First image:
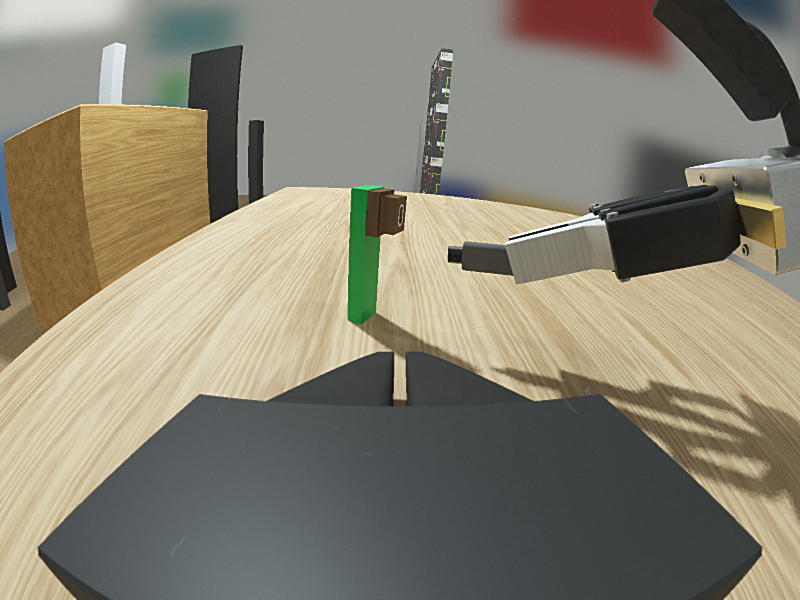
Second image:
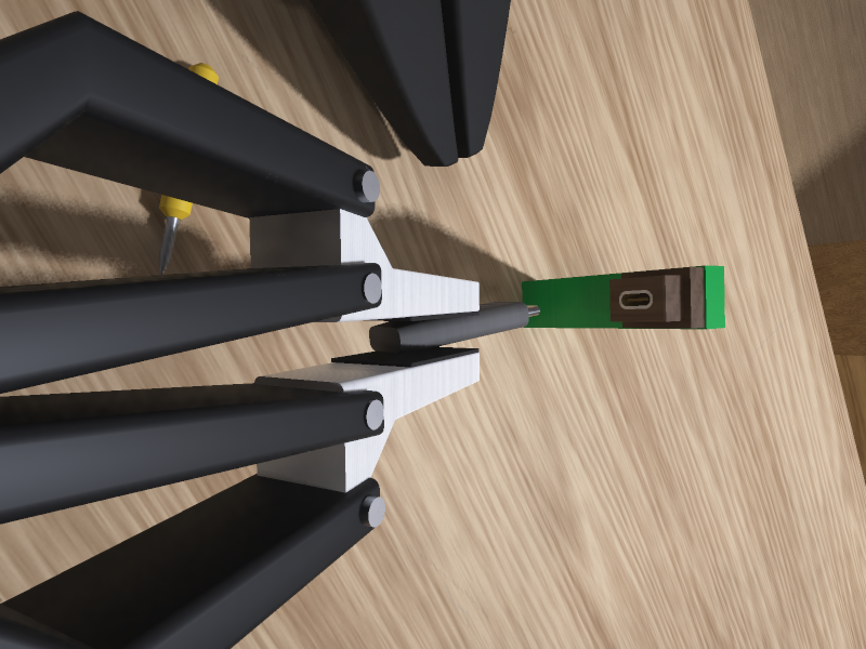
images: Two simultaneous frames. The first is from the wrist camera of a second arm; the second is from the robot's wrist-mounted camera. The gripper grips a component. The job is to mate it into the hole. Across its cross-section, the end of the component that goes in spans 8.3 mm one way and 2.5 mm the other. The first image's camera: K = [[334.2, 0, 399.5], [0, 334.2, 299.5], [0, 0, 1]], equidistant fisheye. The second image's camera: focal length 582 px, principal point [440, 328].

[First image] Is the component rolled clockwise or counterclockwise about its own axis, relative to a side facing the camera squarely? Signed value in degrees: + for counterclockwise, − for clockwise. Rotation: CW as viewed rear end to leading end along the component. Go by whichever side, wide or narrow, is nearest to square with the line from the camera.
14
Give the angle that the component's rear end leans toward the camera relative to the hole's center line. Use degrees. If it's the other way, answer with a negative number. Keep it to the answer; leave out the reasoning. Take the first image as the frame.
-5
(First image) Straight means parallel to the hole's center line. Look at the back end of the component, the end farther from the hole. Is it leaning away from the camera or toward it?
Away
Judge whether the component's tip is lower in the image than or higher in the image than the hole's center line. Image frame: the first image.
Lower
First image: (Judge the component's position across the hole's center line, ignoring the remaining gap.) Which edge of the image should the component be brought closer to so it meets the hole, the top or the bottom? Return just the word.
top
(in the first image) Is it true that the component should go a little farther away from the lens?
No
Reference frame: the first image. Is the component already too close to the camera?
No
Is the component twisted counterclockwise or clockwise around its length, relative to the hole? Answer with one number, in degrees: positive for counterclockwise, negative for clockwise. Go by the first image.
-2
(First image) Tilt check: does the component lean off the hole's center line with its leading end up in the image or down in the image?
Down
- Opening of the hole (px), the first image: [400, 215]
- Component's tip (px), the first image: [448, 254]
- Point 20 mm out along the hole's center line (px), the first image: [441, 222]
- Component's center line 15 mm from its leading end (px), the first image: [480, 257]
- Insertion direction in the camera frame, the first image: [-0.91, -0.25, 0.34]
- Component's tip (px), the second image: [528, 310]
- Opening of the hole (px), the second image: [635, 299]
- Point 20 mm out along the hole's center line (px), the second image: [583, 301]
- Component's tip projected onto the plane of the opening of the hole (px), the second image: [592, 307]
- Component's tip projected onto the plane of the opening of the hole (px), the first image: [399, 243]
